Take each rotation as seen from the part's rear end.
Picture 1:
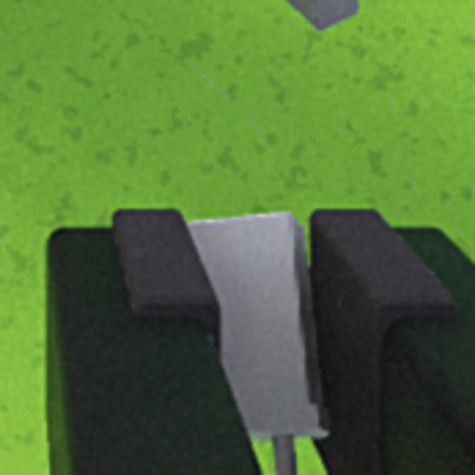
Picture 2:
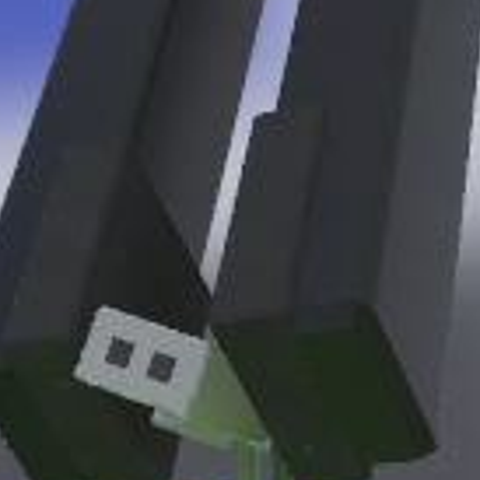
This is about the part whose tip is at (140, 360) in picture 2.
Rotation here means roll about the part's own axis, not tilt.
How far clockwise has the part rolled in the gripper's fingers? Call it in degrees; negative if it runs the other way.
-24

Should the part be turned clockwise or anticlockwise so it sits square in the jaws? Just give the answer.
Clockwise
